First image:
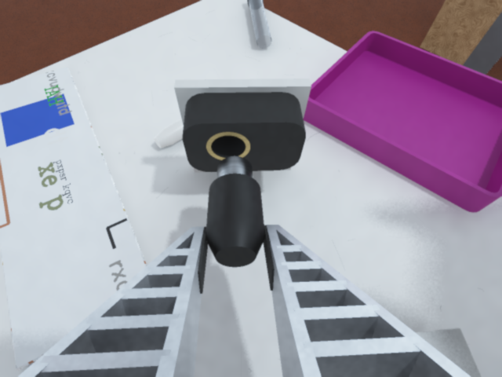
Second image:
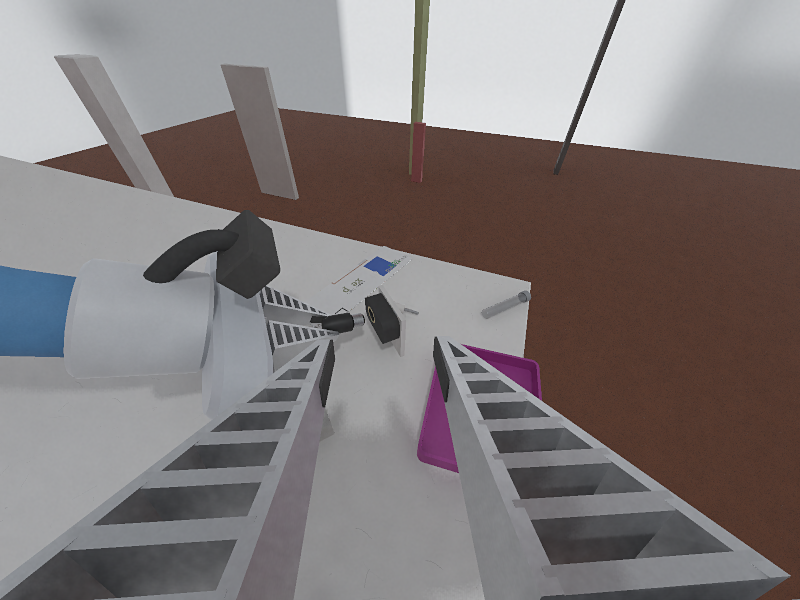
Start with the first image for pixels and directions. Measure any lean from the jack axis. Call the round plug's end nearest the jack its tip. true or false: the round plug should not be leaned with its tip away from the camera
true
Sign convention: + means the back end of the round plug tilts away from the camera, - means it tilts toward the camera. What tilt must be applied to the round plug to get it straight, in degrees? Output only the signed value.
+11
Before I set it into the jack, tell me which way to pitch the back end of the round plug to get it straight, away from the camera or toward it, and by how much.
Away from the camera by 11°
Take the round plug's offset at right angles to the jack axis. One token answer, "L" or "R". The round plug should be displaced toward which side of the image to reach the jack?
L
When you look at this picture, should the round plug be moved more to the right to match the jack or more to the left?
left
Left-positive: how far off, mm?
-2.4 mm
